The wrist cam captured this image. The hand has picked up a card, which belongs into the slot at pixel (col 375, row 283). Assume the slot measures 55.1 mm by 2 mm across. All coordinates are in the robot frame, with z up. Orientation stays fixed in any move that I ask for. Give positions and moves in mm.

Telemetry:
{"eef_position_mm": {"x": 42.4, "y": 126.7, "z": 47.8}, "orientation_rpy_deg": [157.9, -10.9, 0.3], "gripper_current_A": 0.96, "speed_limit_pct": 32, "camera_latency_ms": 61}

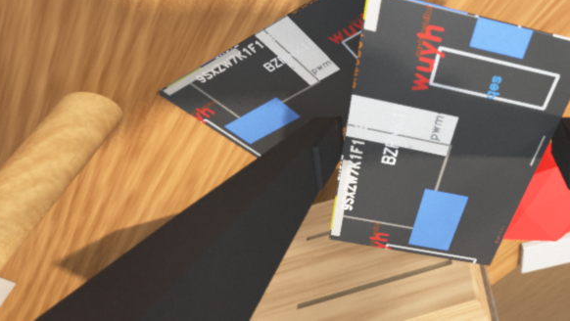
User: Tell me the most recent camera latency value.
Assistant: 61 ms
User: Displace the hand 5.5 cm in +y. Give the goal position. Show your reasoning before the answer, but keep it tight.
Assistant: Now at {"x": 42.4, "y": 126.7, "z": 47.8}
Move by {"x": 0.0, "y": 55.0, "z": 0.0}
x: 42.4 + 0.0 = 42.4
y: 126.7 + 55.0 = 181.7
z: 47.8 + 0.0 = 47.8
Answer: {"x": 42.4, "y": 181.7, "z": 47.8}
